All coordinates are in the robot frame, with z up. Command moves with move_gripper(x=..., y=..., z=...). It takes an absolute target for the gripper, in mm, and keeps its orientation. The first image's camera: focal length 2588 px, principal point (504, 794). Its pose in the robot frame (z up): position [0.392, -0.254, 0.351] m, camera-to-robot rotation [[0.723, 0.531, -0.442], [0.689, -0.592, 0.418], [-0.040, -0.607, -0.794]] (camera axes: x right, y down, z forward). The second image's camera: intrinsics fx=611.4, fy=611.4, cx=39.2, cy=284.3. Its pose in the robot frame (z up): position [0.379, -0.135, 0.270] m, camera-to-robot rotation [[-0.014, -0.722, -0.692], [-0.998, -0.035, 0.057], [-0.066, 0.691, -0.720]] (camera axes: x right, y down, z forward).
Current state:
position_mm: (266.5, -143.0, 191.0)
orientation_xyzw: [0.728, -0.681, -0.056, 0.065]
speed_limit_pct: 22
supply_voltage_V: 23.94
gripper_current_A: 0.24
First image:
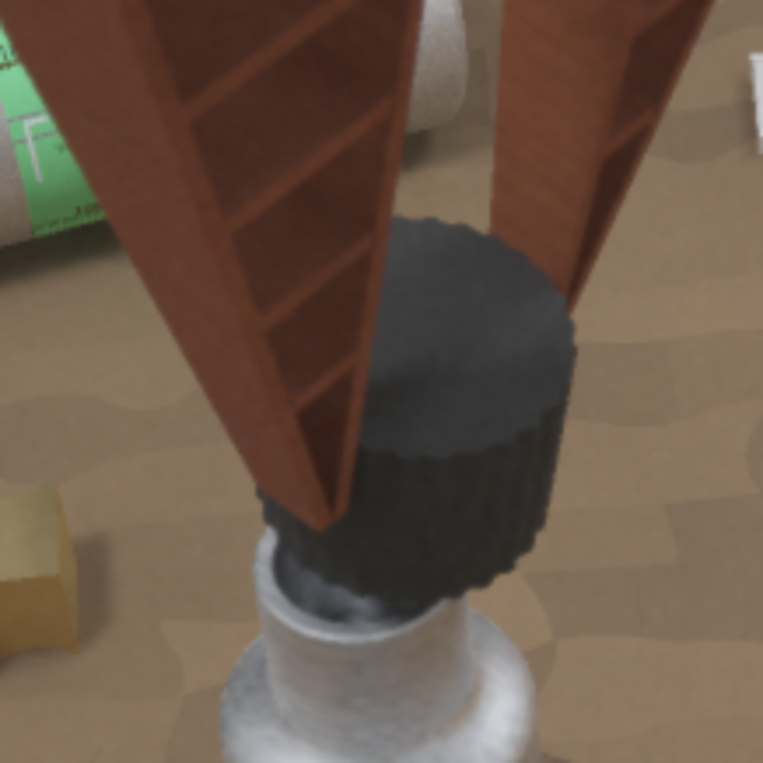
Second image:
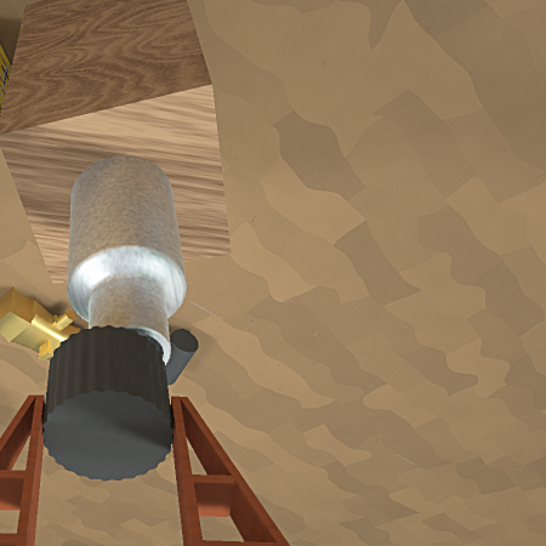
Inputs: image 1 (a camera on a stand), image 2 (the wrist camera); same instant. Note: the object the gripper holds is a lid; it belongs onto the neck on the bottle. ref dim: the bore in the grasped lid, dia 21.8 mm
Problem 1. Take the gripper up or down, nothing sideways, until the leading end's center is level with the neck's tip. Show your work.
Now at (266.5, -143.0, 191.0)
Move by (0.0, 0.0, -6.1)
x: 266.5 + 0.0 = 266.5
y: -143.0 + 0.0 = -143.0
z: 191.0 - 6.1 = 184.9
Answer: move_gripper(x=266.5, y=-143.0, z=184.9)
